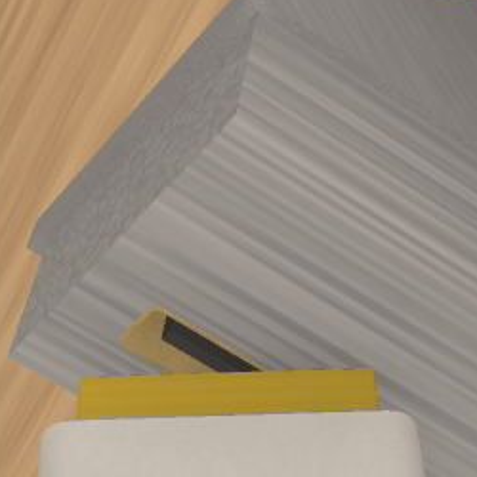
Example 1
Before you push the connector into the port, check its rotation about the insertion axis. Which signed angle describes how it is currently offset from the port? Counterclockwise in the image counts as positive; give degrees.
+35°
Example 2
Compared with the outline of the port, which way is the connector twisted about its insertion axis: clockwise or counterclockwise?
It's twisted counterclockwise.
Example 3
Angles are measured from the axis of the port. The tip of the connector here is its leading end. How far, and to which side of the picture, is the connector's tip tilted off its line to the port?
10° to the left
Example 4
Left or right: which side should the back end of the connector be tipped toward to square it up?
Left
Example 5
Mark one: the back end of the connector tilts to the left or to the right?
right
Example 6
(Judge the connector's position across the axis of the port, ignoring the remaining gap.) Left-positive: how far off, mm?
3.4 mm
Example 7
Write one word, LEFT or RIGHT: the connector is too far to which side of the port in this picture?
LEFT
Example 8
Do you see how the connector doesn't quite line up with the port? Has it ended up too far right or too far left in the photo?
It's ended up too far left.
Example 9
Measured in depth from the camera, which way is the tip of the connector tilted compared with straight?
Toward the camera
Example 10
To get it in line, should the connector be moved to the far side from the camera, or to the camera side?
To the far side from the camera, 3.3 mm.
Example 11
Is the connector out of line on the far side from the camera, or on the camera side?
On the camera side, 3.3 mm.
